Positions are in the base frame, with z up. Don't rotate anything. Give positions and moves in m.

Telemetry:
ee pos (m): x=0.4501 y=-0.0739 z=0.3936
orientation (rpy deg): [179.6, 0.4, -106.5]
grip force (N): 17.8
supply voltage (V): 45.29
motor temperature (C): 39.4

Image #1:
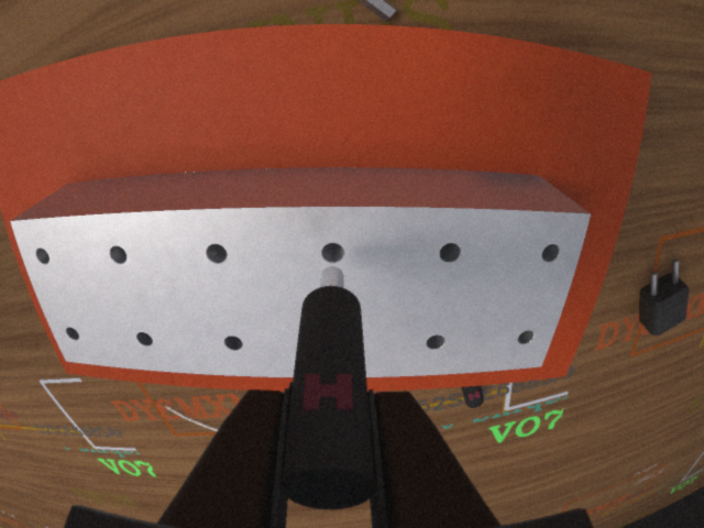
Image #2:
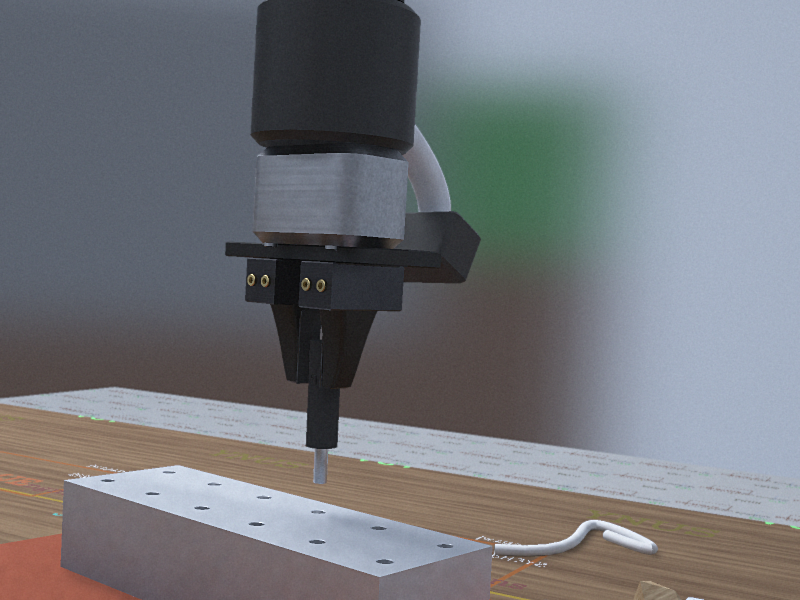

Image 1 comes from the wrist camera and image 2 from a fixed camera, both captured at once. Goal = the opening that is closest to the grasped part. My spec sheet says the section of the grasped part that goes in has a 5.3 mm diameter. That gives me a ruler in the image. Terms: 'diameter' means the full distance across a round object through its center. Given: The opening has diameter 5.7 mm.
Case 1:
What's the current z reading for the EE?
0.3936 m
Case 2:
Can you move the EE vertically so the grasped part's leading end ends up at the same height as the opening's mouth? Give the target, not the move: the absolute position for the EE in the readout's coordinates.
x=0.4501 y=-0.0739 z=0.3822
